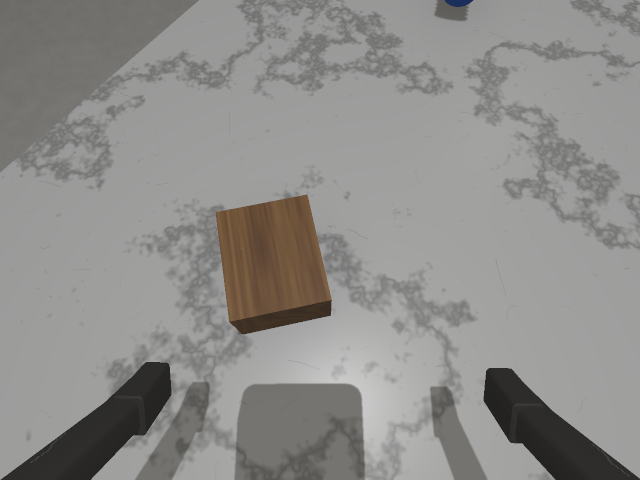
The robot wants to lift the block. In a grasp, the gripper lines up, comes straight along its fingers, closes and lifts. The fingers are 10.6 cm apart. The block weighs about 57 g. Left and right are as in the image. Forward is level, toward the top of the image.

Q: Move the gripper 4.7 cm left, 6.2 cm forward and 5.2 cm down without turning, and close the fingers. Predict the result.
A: It's held firmly, and lifts cleanly.

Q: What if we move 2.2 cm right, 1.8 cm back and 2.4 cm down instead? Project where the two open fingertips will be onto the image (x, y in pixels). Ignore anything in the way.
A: [244, 434] and [527, 439]

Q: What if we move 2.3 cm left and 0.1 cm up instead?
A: [104, 379] and [417, 384]

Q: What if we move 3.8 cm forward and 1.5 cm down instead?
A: [197, 284] and [455, 287]

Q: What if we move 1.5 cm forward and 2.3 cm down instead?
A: [196, 344] and [457, 348]

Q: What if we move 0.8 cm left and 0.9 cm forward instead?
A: [151, 352] and [455, 357]

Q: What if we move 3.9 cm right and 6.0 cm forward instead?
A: [289, 221] and [557, 224]

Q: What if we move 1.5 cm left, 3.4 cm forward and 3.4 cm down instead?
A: [175, 305] and [410, 308]
